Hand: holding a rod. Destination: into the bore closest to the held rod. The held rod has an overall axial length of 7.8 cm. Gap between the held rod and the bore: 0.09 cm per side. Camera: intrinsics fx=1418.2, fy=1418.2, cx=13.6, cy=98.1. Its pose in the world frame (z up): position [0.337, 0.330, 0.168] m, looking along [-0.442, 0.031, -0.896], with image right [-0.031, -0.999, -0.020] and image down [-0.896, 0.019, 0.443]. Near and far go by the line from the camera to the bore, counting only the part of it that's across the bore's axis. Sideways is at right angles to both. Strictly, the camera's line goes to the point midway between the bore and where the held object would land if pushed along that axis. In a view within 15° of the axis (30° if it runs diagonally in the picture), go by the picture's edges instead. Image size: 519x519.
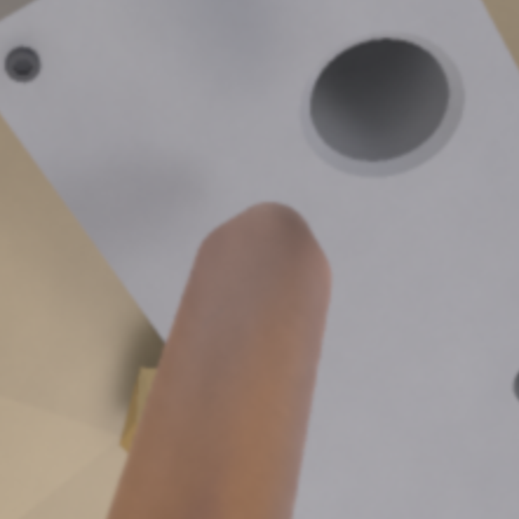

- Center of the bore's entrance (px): [381, 106]
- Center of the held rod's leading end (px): [272, 235]
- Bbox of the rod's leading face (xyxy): [234, 201, 311, 268]
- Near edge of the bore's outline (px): [361, 47]
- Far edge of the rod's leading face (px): [284, 267]
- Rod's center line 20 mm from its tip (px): [245, 343]
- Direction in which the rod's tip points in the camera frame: [0.28, -0.41, 0.87]
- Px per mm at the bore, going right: 9.2
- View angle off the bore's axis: 30°

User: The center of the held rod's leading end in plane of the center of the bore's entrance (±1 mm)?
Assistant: No
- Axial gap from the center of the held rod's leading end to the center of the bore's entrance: 15.3 mm
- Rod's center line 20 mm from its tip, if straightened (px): [304, 351]
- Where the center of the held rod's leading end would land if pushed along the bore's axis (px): [253, 164]

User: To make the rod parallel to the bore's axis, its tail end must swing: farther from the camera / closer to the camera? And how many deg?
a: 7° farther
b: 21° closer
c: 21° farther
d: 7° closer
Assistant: a

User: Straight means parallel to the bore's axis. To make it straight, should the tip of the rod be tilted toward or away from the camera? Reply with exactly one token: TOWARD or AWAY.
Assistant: TOWARD

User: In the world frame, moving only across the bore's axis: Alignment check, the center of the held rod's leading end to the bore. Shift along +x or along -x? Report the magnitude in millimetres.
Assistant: 7.0 mm +x

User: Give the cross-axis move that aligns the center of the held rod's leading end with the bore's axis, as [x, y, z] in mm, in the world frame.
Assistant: [7.0, -13.9, 0.0]

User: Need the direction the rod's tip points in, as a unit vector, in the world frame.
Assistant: [-0.02, -0.26, -0.96]

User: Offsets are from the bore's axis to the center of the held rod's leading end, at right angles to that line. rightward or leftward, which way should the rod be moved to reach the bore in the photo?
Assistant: rightward

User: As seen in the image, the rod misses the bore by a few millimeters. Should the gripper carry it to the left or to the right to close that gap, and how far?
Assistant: To the right, 15.5 mm

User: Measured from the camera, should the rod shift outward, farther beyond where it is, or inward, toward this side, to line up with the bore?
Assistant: Inward

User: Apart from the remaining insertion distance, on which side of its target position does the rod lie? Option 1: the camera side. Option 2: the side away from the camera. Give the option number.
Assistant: 2

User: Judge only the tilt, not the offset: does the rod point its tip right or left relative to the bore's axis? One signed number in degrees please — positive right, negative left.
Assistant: 14

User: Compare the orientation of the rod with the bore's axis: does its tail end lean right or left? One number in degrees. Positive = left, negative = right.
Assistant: 14

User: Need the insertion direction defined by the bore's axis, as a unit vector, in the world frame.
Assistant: [0.00, 0.00, -1.00]
